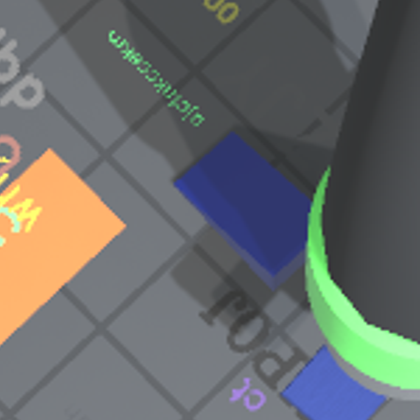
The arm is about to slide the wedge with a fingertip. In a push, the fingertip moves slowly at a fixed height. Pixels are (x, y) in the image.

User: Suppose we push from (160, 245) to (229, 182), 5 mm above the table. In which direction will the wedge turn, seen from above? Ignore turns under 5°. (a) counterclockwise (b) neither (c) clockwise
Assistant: c
